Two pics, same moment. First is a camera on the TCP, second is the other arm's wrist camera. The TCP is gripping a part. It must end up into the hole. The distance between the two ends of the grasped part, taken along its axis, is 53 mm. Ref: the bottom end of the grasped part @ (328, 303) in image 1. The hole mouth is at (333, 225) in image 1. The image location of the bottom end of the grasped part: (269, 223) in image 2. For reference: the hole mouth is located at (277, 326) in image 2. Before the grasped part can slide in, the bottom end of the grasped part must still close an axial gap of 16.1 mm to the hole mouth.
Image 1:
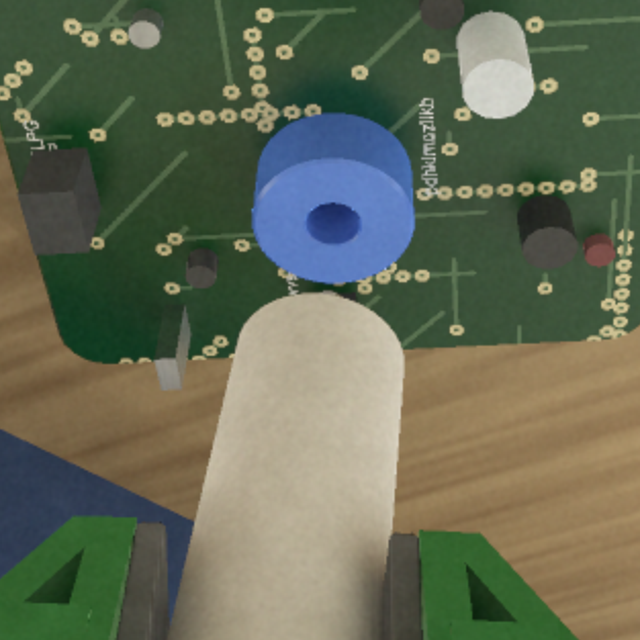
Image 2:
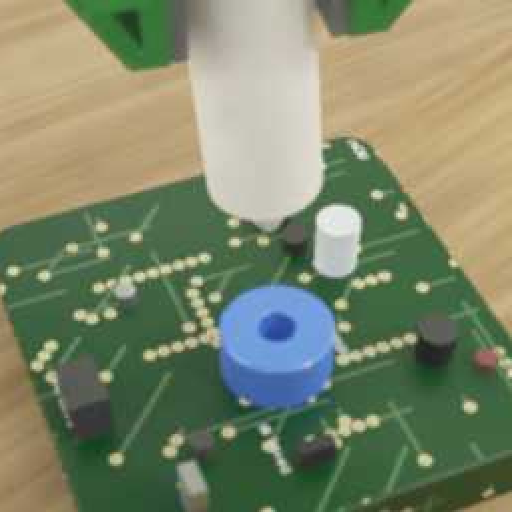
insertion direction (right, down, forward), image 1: [0.00, -0.56, 0.83]
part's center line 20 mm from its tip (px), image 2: (256, 93)

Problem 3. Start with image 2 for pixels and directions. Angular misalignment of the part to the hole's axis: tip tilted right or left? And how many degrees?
5° right

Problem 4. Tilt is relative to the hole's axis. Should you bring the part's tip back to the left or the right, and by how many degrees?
The left, 5°
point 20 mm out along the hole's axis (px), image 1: (328, 366)
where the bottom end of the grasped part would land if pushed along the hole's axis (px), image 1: (332, 193)
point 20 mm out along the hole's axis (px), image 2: (279, 221)
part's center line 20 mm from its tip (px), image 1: (302, 474)
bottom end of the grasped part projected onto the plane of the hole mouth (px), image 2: (268, 306)

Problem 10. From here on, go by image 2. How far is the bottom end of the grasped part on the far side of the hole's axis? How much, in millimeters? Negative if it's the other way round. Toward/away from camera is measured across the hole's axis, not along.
4.0

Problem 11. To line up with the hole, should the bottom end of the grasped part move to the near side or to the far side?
near side

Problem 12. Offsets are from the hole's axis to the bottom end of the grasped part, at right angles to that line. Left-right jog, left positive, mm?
-1.4 mm

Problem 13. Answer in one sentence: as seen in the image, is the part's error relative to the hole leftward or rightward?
Its error is leftward.
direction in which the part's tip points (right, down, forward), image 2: [0.10, 0.55, 0.83]
